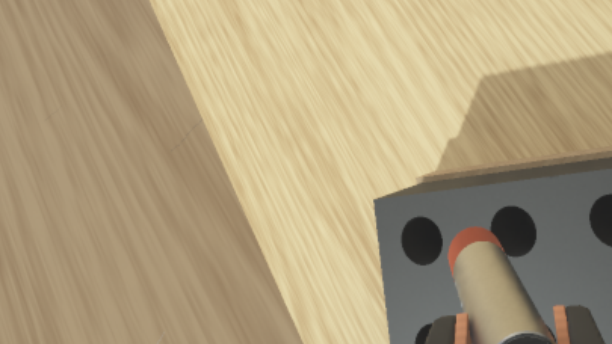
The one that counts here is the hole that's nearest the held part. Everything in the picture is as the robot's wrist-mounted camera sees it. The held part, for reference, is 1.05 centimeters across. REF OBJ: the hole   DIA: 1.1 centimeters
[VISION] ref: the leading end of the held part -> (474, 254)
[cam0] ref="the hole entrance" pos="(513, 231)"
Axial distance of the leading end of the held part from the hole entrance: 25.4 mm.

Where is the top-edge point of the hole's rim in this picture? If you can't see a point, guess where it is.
(512, 205)
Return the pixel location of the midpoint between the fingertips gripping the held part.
(512, 322)
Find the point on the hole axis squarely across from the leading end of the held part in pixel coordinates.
(477, 259)
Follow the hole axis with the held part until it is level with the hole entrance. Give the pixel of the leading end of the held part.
(511, 227)
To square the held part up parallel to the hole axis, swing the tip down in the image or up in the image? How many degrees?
5° down
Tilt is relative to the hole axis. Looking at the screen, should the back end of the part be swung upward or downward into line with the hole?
upward
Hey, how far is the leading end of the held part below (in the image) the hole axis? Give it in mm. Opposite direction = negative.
-1
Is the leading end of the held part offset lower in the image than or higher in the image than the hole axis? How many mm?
1 mm higher
